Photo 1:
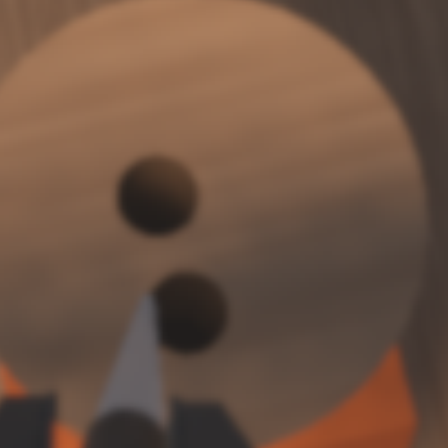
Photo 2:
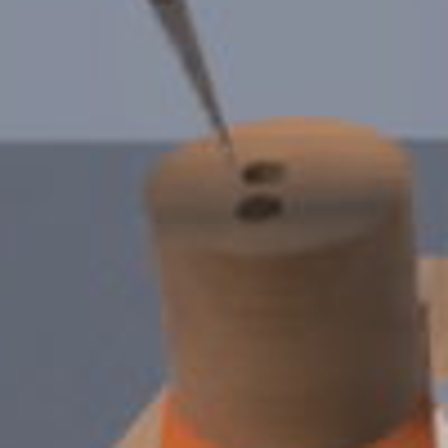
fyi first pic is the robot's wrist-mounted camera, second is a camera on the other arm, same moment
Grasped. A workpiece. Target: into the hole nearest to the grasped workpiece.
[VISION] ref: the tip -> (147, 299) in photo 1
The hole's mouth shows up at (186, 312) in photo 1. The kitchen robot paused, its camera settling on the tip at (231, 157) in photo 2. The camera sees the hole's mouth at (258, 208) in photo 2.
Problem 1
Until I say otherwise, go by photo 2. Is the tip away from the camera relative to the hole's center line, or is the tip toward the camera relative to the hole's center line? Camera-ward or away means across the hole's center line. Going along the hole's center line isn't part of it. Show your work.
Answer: Tip at (231, 157), hole at (258, 208)
Gap along the axis ≈ 12.1 mm
Pushed straight in, it lands at (237, 206)
Its miss has a component of 4.6 px away from the camera
Scale that way ≈ 2.36 px/mm
Offset = 4.6 / 2.36 = 1.9 mm
=> away

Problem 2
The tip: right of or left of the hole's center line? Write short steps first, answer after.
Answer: Tip at (231, 157), hole at (258, 208)
Gap along the axis ≈ 12.1 mm
Pushed straight in, it lands at (237, 206)
Its miss has a component of 21.2 px left
Scale that way ≈ 4.59 px/mm
Offset = 21.2 / 4.59 = 4.6 mm
=> left

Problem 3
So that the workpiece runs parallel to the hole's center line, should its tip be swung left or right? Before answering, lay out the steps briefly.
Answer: Tip at (231, 157)
30 mm back along its center line: (193, 64)
If it were straight, that would be at (216, 31)
The difference has a component of 25.9 px left
At about 4.89 px/mm, that's 25.9 / 4.89 = 5.3 mm
Its rear end leans asin(5.3 / 30) = 10° that way, so its tip points right
=> left

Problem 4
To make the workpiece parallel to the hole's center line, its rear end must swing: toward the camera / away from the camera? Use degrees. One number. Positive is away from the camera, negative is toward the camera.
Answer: 19
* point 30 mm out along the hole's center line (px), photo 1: (195, 280)
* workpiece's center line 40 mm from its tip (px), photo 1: (132, 405)
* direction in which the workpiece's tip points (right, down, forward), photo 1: [0.07, -0.23, 0.97]
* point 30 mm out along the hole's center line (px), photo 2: (244, 85)
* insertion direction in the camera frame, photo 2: [0.09, 0.90, 0.42]
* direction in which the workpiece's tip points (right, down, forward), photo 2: [0.24, 0.68, 0.69]
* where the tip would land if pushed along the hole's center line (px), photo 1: (146, 311)
